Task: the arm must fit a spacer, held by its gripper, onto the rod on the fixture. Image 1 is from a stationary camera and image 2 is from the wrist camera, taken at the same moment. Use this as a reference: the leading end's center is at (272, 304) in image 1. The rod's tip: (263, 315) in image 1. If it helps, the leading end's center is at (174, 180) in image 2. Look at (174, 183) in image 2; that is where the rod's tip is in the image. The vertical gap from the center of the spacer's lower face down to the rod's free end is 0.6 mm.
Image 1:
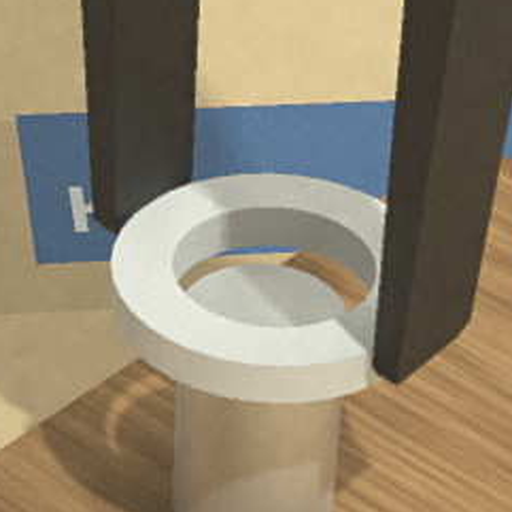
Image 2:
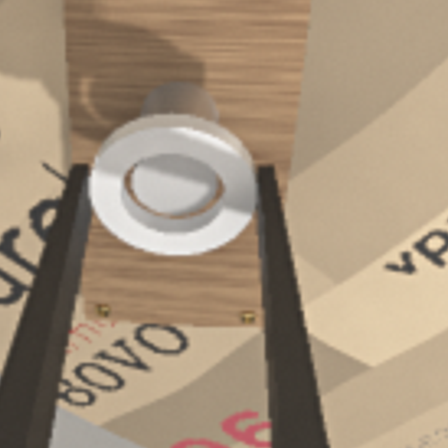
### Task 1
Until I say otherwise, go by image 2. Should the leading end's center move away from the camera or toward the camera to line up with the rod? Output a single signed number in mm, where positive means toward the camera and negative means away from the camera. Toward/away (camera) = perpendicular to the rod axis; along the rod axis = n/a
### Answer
-1.4

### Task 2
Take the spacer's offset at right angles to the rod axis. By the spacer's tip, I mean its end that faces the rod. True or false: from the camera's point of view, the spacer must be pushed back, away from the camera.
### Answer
True

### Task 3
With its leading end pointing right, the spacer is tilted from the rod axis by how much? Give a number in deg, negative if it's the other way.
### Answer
1

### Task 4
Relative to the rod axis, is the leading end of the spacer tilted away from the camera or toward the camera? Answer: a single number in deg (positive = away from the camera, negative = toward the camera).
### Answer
1

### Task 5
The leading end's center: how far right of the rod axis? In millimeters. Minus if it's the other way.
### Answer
-0.1
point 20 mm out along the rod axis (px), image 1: (273, 144)
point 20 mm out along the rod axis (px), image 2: (169, 256)
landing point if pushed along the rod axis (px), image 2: (174, 178)
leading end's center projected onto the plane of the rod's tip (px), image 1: (272, 309)

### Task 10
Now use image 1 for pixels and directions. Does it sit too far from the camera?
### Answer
Yes.

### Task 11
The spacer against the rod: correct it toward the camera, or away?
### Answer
toward the camera

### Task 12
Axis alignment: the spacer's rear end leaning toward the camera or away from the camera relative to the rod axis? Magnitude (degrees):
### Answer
2° away
